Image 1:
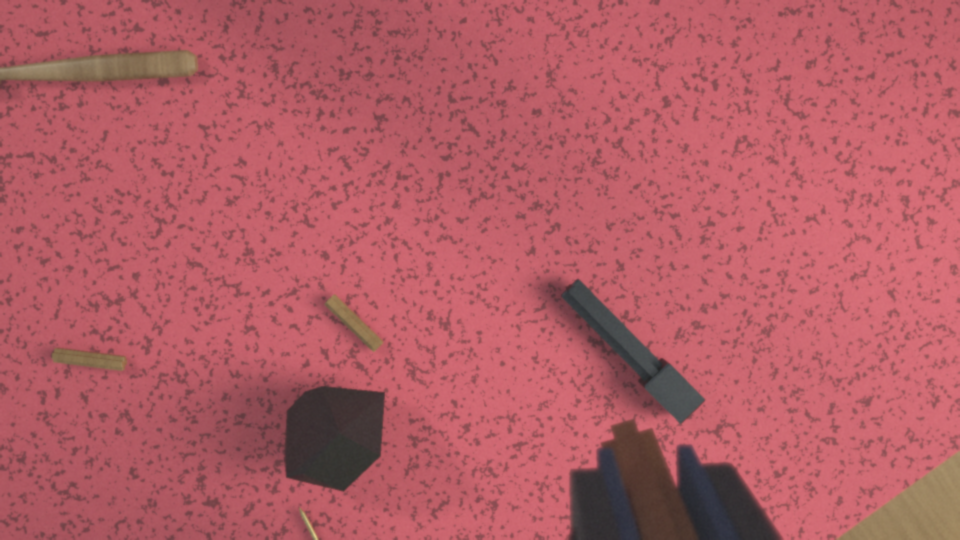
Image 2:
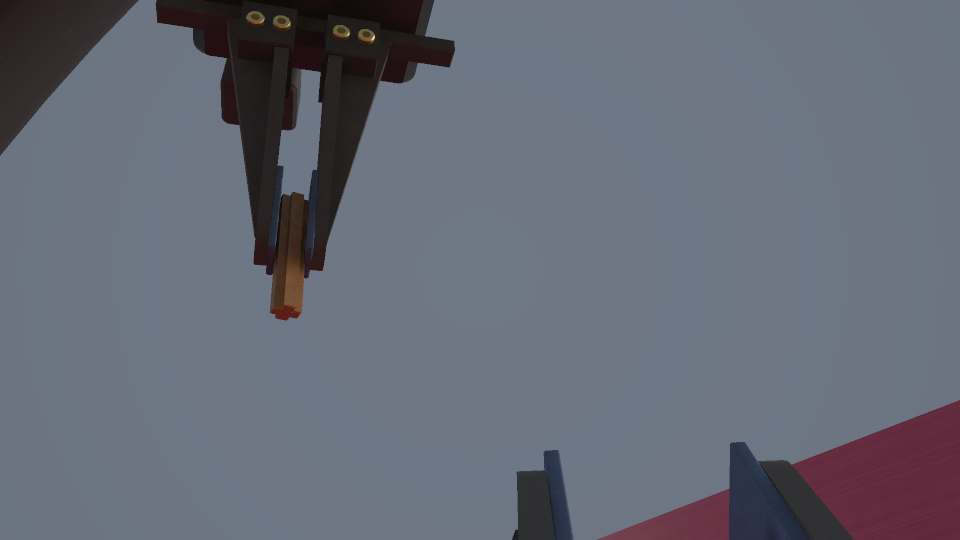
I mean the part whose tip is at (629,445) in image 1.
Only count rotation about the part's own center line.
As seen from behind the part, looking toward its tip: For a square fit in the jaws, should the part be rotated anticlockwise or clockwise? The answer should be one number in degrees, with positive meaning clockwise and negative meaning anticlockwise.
15
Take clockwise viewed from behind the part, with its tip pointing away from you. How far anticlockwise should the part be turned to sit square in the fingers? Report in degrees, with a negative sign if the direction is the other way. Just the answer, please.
-15
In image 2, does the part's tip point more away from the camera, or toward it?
toward
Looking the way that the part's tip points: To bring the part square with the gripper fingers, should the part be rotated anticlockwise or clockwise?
clockwise
